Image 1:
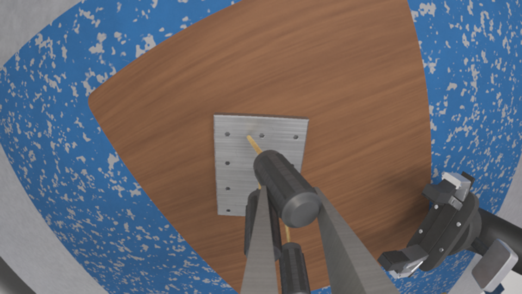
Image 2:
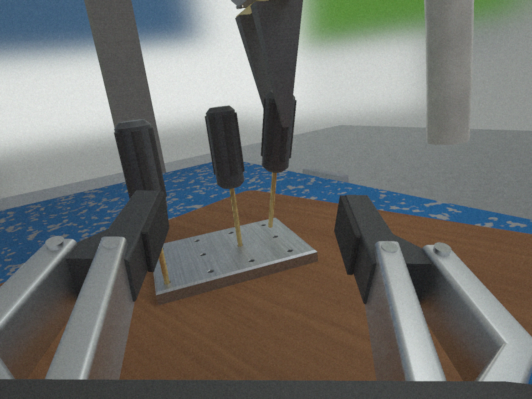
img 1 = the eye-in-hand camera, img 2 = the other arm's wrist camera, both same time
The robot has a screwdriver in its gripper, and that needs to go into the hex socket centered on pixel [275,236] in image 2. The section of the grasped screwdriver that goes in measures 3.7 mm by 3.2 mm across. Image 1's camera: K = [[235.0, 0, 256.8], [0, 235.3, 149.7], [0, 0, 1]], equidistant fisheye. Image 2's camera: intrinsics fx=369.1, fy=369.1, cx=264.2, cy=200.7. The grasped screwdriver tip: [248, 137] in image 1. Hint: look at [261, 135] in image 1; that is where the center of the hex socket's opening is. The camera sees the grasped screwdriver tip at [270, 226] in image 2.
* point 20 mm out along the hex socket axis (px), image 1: [262, 146]
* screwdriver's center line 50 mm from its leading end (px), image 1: [266, 162]
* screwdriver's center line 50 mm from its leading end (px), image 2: [274, 169]
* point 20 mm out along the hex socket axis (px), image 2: [272, 212]
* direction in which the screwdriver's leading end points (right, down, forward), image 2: [-0.06, 0.87, 0.49]
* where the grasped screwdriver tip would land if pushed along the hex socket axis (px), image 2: [270, 231]
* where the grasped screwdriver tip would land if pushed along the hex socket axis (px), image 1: [248, 134]
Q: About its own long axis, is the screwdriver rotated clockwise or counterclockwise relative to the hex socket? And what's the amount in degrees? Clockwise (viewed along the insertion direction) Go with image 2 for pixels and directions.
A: Can't tell exactly from this view: somewhere between 21.0° clockwise and 33.0° counterclockwise. I'd look again from closer, or from another side.
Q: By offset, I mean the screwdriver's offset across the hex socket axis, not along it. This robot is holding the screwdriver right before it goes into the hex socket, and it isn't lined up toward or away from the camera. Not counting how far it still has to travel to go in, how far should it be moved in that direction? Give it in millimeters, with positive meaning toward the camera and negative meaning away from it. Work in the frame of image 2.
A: +10.7 mm
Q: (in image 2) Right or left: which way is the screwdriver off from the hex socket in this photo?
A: It's off to the left.
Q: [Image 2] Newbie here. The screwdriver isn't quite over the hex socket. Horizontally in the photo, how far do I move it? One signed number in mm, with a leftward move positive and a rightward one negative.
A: -3.0 mm
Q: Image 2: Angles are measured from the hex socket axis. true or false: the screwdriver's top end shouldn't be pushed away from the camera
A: false
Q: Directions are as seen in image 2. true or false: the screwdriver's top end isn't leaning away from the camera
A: true
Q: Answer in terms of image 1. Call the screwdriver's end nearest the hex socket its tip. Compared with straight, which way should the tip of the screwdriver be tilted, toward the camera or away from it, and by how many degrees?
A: Toward the camera, 4.9°
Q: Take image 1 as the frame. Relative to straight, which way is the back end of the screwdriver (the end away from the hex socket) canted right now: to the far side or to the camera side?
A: Camera side
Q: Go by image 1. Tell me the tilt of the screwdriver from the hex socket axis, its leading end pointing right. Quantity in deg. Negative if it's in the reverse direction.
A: -14.7
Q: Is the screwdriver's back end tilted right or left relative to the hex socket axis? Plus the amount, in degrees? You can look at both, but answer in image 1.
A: right, 14.7°
